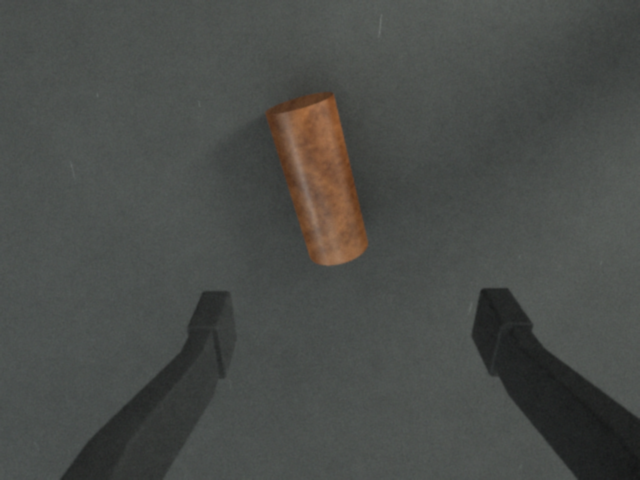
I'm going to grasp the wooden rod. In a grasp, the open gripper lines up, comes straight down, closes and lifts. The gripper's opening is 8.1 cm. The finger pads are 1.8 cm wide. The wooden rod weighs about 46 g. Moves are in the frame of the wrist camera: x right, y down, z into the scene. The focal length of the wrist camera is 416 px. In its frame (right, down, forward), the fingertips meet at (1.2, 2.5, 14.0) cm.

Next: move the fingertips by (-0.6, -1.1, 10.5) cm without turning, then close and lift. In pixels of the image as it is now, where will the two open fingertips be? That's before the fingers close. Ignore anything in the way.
(261, 264) and (398, 263)

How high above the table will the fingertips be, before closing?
1.6 cm

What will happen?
A finger catches its edge, and pushes it aside.
